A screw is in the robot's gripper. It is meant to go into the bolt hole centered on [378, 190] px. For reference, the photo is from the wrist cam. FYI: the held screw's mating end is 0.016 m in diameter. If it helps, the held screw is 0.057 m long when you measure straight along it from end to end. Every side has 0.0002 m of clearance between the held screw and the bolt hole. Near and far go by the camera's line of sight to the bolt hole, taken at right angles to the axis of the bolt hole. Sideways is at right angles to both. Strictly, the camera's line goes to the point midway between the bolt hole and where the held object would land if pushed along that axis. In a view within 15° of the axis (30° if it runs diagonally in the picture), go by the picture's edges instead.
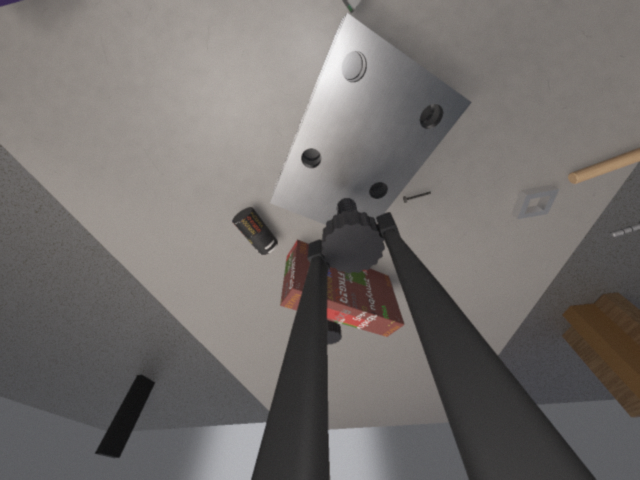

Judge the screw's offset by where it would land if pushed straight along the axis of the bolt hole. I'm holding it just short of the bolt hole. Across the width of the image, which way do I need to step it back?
To the right.

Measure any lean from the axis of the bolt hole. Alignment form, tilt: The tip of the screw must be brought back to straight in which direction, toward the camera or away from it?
The tip must be brought back 4° toward the camera.

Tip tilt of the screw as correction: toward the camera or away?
As correction, the tip should be tilted 4° toward the camera.
